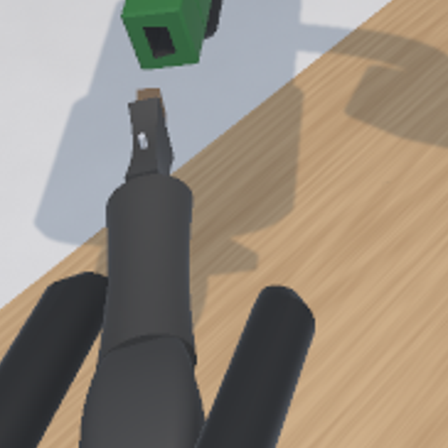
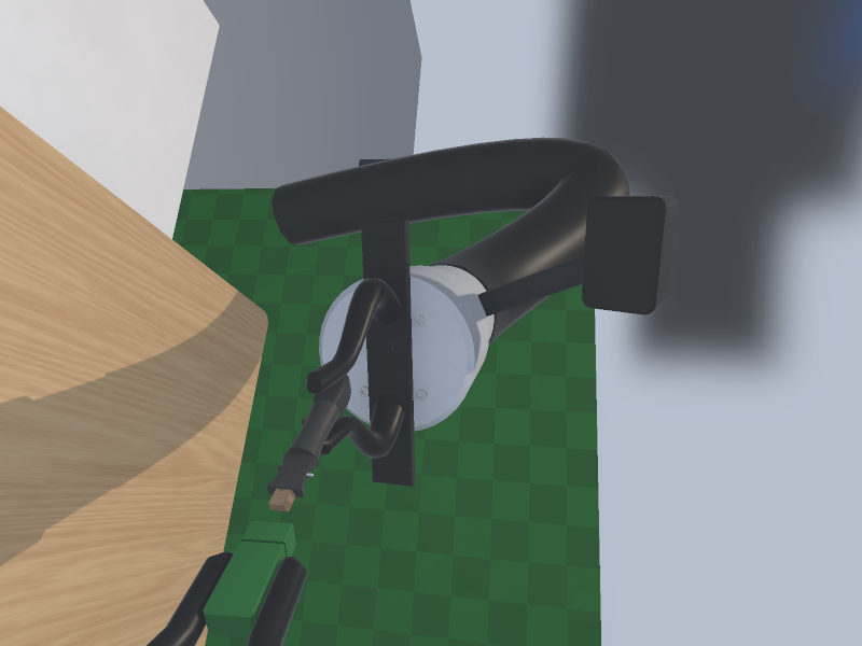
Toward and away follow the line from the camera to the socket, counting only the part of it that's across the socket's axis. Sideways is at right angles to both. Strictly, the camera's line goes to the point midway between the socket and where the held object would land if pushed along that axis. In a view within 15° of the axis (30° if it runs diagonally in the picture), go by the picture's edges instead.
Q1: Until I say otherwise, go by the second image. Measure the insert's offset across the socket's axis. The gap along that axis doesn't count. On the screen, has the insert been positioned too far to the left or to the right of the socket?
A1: It has been positioned too far to the left.
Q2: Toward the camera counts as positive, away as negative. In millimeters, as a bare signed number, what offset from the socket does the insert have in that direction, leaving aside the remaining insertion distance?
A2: -1
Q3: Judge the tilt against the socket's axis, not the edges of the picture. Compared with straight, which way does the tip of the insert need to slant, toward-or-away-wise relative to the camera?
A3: Toward the camera
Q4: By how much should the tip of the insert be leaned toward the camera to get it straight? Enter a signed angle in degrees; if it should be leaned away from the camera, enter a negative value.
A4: 12°
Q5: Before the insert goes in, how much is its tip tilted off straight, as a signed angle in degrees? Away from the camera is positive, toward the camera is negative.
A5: +12°
